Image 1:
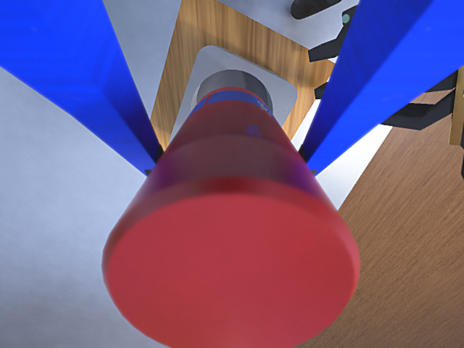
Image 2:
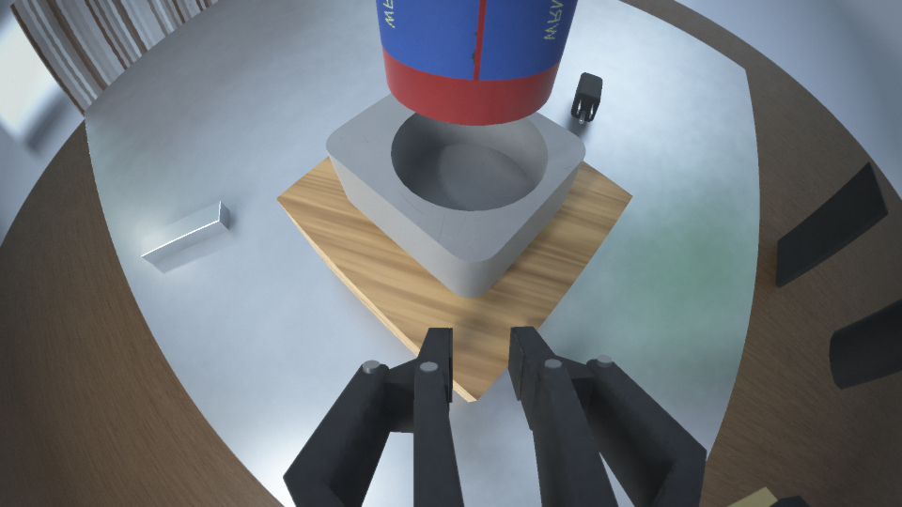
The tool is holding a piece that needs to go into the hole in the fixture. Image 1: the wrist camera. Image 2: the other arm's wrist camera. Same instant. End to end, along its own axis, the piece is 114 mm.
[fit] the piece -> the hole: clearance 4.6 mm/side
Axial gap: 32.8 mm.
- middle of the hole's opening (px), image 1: [231, 114]
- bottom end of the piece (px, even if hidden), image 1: [231, 130]
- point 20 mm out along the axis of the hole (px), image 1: [231, 122]
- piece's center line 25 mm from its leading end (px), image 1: [231, 143]
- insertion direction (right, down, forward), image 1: [0.01, -0.50, 0.87]
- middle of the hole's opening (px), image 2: [470, 145]
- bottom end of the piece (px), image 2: [469, 75]
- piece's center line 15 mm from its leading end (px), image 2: [472, 36]
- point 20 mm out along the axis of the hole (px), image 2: [471, 106]
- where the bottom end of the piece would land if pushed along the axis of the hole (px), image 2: [467, 144]
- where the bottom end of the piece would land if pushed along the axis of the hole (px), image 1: [231, 115]

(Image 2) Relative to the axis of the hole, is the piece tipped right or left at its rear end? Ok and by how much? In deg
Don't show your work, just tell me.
2 degrees right

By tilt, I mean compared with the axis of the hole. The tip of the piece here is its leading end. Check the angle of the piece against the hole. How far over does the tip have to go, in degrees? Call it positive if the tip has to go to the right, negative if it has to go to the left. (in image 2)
+2°

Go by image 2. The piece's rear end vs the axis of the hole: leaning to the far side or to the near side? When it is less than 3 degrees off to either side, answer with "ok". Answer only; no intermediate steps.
ok

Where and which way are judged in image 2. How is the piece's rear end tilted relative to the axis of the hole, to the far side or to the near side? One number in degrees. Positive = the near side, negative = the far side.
+1
